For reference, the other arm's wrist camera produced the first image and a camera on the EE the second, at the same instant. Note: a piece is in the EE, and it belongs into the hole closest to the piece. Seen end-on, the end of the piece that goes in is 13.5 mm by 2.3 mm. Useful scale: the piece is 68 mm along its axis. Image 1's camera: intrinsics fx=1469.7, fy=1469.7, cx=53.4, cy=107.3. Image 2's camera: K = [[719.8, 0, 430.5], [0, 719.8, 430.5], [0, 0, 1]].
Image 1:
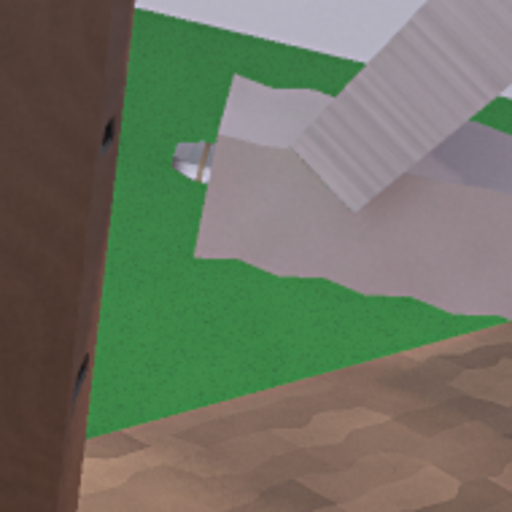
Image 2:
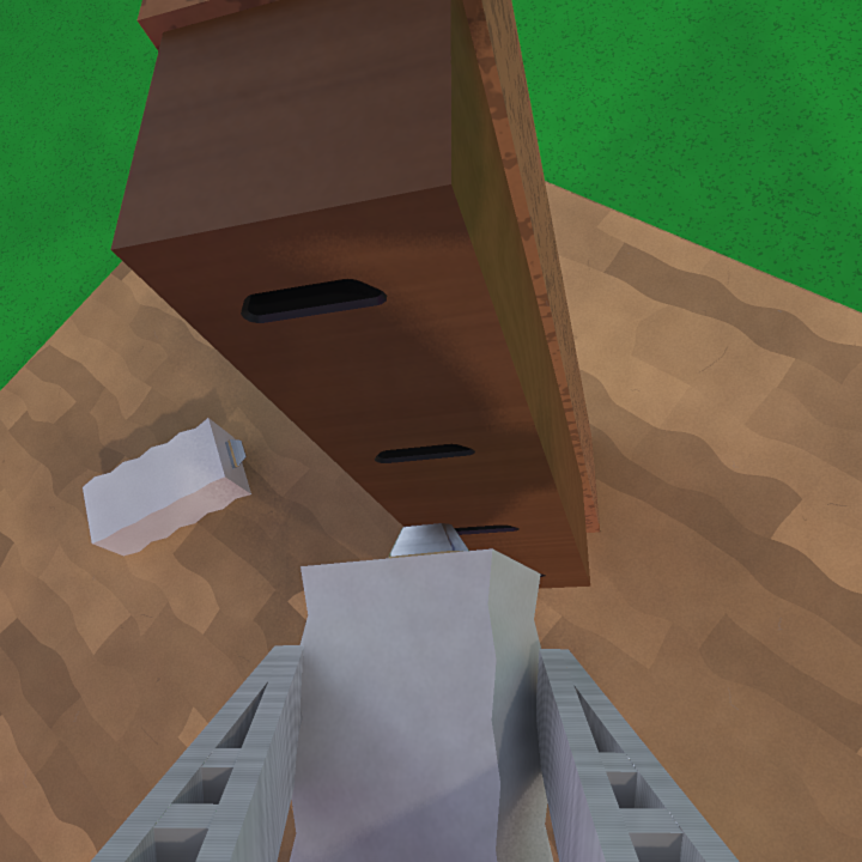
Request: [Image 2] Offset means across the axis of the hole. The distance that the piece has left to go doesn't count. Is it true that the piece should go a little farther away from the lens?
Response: No
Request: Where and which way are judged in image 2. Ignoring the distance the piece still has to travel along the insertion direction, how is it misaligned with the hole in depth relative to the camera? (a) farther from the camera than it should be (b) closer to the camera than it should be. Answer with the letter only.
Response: a
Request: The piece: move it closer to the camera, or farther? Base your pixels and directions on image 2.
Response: Closer
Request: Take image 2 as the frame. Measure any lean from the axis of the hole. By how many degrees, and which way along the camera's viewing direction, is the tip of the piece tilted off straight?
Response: 4° toward the camera
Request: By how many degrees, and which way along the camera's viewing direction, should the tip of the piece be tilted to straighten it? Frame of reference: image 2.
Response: 4° away from the camera
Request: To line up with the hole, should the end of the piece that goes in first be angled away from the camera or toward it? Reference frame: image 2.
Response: away
